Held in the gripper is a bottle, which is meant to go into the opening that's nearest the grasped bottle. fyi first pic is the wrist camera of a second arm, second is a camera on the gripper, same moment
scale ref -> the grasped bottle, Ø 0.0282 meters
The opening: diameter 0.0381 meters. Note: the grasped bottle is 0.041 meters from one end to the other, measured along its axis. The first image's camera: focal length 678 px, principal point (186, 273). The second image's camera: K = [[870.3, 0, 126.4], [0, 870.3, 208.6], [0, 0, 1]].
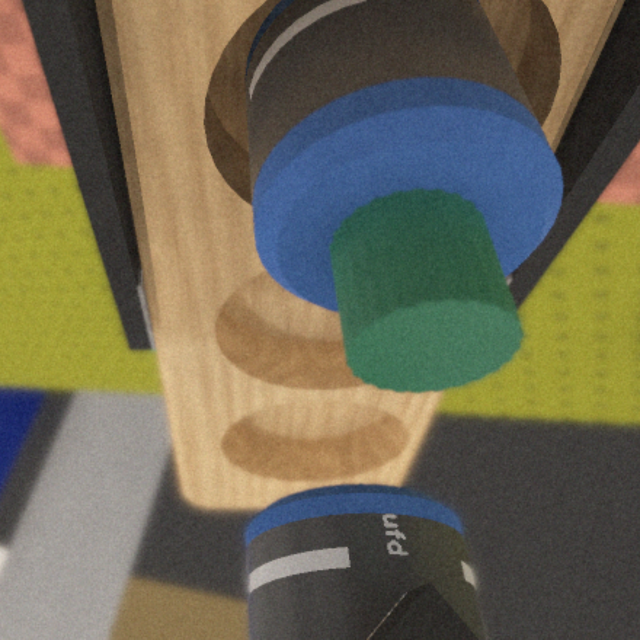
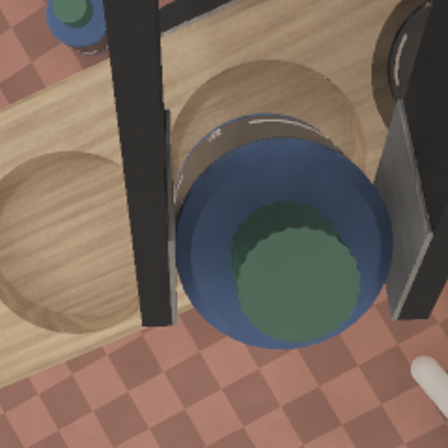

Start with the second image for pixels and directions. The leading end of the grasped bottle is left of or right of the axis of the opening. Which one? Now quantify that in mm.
3.7 mm left

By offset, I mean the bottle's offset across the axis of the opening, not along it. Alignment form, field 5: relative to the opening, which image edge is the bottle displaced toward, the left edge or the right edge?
Left edge

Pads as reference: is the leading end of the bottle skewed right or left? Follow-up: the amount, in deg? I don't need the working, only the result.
0.0°

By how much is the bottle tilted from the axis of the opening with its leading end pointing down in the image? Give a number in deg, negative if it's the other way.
0.0

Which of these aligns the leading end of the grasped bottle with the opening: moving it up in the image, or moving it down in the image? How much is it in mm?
0.5 mm up
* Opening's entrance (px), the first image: (334, 329)
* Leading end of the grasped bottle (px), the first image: (348, 518)
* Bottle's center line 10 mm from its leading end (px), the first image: (359, 597)
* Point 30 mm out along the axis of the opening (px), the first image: (361, 519)
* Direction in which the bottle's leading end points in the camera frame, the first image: [0.02, -0.77, 0.63]
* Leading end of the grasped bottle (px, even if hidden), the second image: (261, 198)
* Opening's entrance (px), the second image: (266, 159)
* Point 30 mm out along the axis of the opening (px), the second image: (286, 197)
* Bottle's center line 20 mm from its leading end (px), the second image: (276, 233)
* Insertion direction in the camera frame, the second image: [0.05, -0.25, 0.97]
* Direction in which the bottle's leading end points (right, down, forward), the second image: [0.05, -0.25, 0.97]
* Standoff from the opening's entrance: 28.6 mm
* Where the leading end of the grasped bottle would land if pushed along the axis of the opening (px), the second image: (246, 162)
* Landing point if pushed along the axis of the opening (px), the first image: (325, 342)

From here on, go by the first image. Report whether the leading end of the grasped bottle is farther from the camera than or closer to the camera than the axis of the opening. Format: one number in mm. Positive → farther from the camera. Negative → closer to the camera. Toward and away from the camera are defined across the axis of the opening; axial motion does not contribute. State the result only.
3.3
